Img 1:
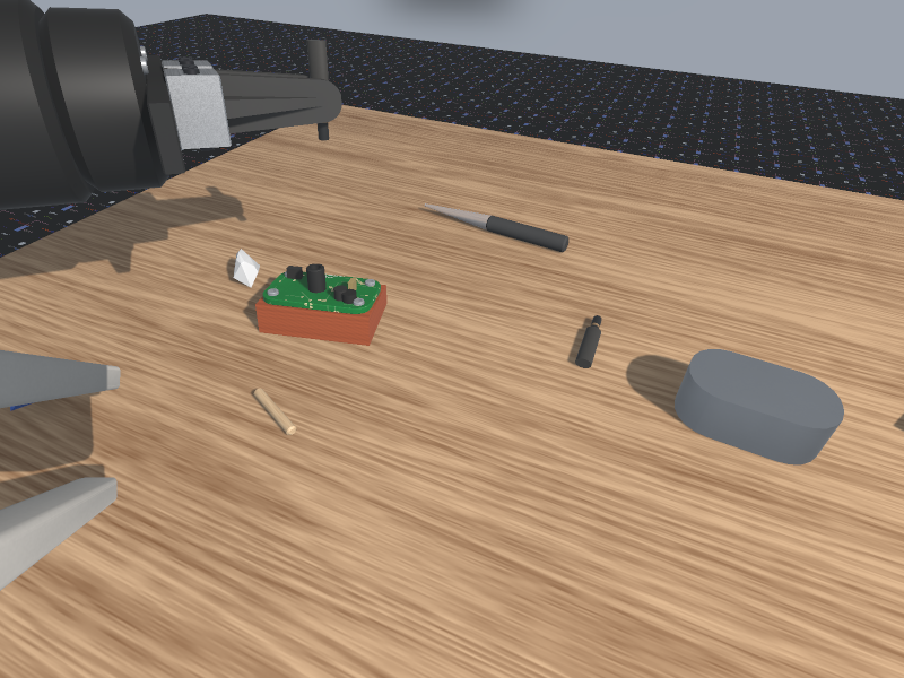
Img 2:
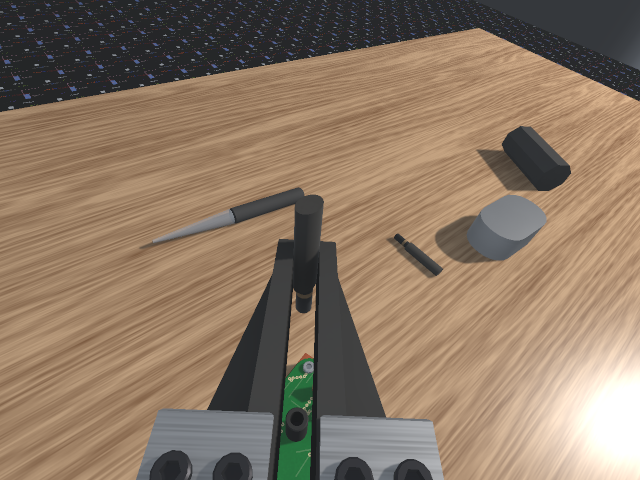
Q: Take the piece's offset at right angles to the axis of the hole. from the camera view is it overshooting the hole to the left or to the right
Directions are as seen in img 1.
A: to the right
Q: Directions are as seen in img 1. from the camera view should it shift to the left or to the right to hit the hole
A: to the left
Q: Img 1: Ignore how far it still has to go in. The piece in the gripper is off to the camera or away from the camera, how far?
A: Away from the camera, 1.9 mm.
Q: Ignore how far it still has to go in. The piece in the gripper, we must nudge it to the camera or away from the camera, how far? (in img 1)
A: To the camera, 1.9 mm.
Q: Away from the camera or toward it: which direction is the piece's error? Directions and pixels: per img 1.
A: Away from the camera.
